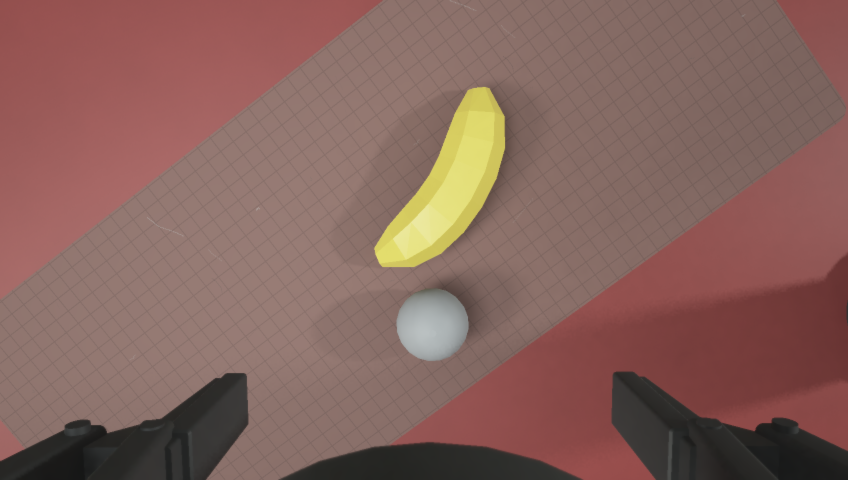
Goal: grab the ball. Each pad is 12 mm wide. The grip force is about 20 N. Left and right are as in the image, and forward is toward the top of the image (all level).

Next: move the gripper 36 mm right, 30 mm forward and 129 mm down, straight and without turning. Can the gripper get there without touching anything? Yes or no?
Yes

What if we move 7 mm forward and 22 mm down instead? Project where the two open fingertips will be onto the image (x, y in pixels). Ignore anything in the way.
(271, 349) and (589, 347)
